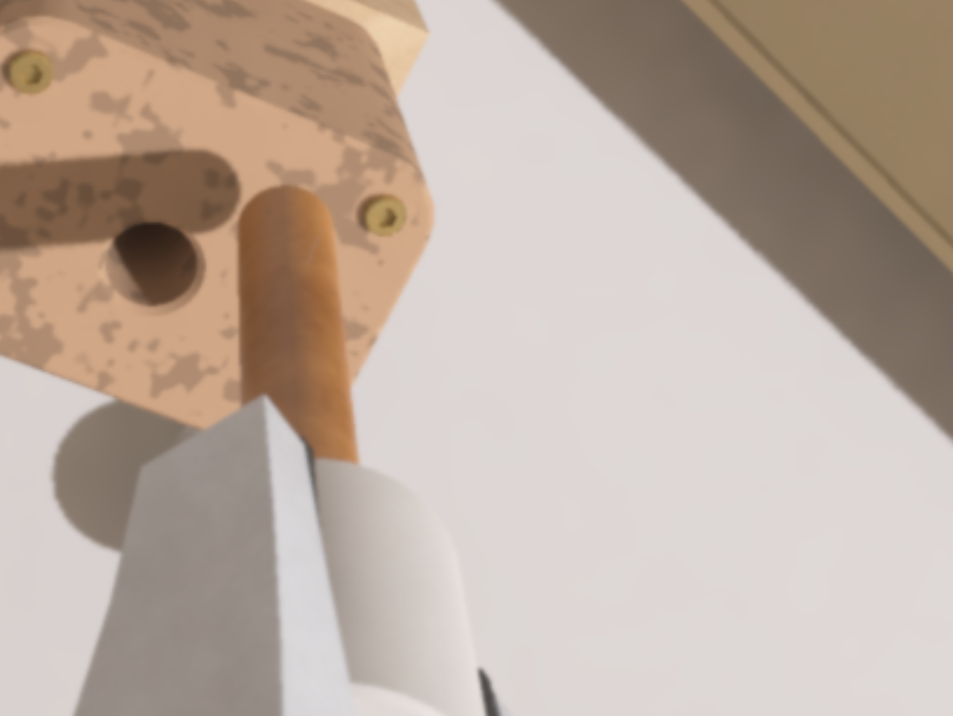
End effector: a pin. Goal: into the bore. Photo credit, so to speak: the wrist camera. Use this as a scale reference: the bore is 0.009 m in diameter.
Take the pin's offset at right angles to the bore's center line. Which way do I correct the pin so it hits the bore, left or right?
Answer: left
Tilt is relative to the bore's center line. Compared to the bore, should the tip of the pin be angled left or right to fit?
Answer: Left.
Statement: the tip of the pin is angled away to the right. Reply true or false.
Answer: true
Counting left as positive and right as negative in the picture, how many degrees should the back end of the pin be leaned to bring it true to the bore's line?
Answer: -2.7°
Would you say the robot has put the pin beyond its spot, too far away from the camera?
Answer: No
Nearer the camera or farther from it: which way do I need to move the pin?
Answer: Farther from it.
